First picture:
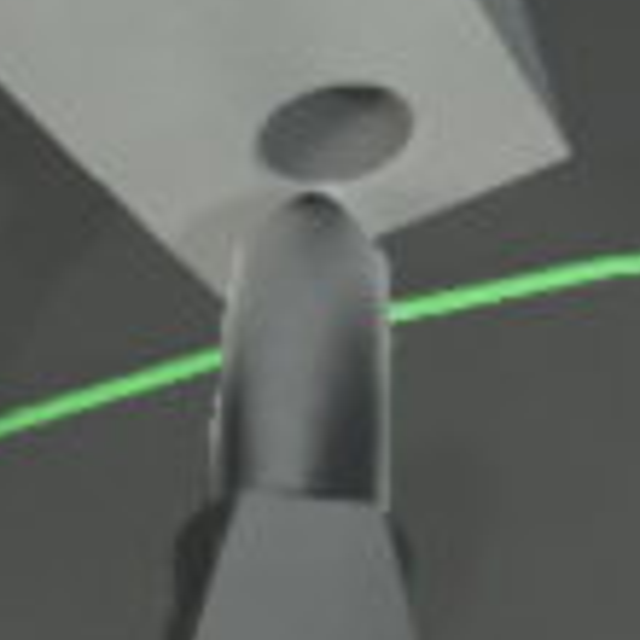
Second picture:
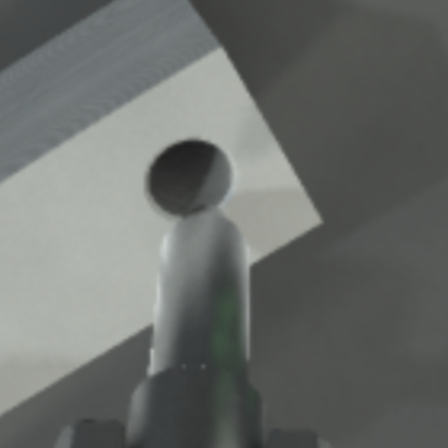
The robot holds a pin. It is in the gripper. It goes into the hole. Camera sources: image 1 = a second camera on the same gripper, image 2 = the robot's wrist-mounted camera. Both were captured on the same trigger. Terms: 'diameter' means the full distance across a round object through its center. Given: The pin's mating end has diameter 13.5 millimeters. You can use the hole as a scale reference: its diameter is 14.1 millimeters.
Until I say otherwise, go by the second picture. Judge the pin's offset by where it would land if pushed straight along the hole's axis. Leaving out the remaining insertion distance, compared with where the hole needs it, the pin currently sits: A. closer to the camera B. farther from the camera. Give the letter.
B

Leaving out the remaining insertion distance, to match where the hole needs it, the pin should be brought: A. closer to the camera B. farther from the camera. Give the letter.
A

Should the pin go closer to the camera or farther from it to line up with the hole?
Closer

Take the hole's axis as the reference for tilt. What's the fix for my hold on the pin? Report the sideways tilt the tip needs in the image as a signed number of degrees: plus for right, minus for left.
-16.8°

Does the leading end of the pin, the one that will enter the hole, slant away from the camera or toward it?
toward
